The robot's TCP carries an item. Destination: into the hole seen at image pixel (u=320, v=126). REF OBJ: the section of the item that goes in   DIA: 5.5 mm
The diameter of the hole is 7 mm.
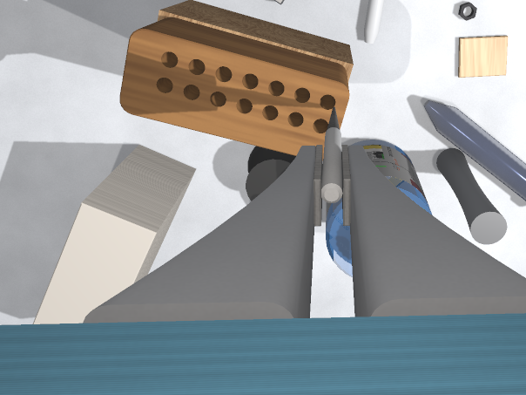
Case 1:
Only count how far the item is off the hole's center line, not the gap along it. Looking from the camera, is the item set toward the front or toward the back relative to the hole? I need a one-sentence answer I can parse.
It is set toward the front.

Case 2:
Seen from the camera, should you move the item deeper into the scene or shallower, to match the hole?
Deeper

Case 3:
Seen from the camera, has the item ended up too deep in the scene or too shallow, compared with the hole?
Too shallow

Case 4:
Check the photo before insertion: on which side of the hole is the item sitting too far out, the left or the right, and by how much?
The right, 6 mm

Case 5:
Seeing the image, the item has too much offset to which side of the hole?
The right

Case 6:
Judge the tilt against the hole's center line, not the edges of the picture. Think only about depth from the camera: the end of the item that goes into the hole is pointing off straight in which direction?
Away from the camera

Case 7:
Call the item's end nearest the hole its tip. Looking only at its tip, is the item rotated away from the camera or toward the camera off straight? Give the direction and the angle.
Away from the camera, 2°
